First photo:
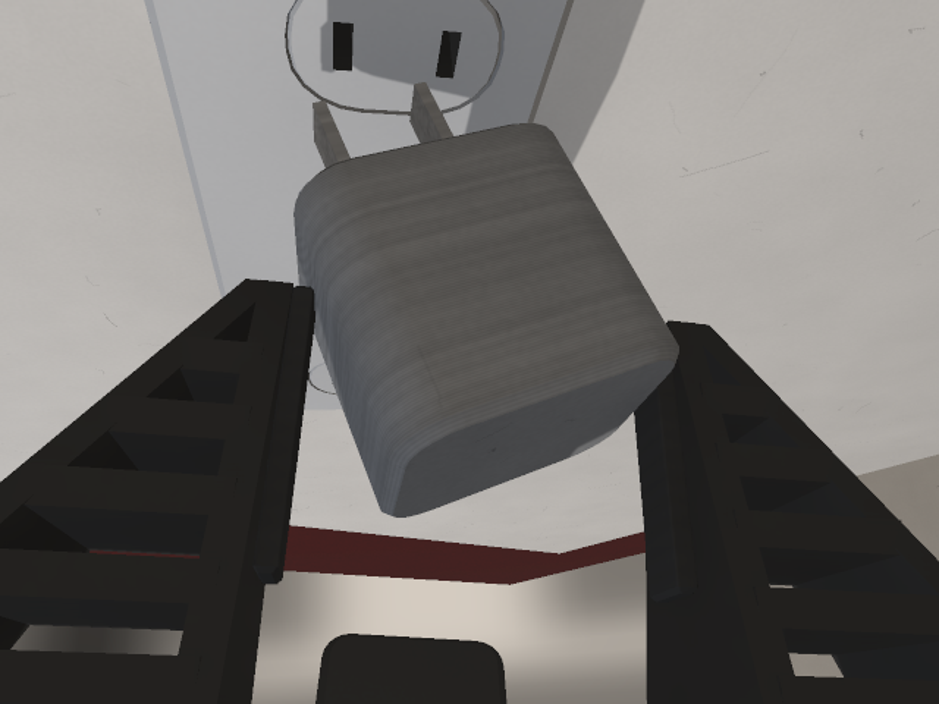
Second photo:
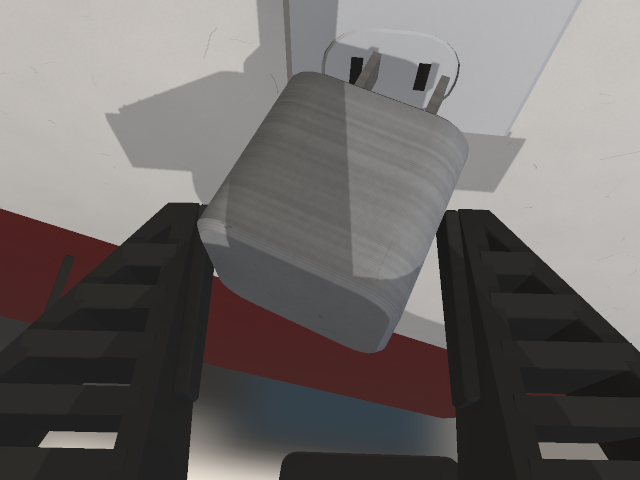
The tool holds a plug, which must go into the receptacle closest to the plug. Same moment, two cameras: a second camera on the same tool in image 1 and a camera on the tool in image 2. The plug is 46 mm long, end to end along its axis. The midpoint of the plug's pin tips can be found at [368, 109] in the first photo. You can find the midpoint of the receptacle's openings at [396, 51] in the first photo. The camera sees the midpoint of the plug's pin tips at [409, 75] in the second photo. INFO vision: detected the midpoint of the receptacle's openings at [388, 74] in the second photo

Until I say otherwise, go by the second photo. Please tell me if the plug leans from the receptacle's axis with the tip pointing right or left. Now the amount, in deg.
right, 19°

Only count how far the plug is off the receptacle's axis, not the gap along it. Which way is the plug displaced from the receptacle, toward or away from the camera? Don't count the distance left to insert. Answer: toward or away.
toward

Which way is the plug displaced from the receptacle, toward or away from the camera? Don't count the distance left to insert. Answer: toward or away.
toward

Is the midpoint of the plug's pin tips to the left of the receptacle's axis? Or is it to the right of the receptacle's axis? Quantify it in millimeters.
right, 3.7 mm

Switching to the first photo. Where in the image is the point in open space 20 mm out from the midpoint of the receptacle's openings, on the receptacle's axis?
[402, 183]

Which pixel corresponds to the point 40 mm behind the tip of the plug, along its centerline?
[500, 389]

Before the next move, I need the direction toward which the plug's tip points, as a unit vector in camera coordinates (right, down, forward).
[-0.39, -0.84, 0.37]

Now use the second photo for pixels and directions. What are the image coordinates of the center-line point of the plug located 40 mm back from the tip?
[312, 260]

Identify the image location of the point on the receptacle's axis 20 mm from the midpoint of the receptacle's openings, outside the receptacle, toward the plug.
[383, 159]

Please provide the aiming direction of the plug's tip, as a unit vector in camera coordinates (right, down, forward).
[0.43, -0.81, 0.39]

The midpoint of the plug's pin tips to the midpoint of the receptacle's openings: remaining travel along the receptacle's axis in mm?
4.8 mm

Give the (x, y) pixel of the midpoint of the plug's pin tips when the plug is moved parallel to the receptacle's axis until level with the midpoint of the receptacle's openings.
[409, 56]

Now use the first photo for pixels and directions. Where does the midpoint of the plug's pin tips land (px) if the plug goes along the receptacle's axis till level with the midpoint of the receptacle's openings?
[367, 80]
